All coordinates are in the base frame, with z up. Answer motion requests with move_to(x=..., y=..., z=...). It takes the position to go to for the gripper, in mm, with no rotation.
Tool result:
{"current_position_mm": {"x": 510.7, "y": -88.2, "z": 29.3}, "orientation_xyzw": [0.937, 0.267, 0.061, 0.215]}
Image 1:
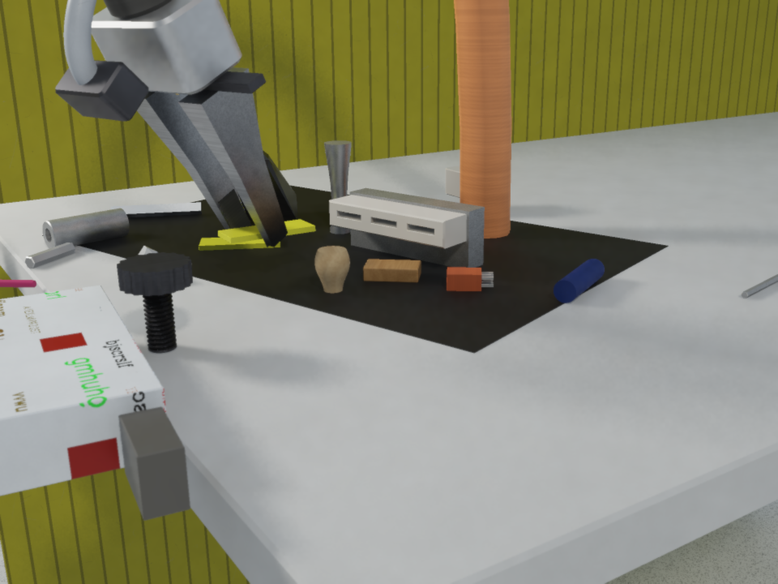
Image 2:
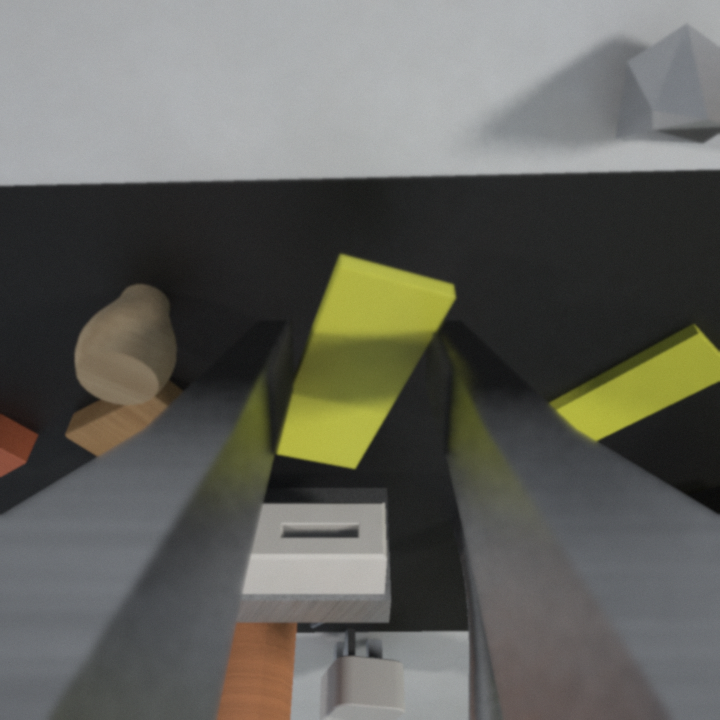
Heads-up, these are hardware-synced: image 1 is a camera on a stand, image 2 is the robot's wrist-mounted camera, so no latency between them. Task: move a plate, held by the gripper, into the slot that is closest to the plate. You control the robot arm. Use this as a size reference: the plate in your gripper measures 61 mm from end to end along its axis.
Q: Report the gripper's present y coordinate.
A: -88.2

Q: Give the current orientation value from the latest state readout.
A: [0.937, 0.267, 0.061, 0.215]
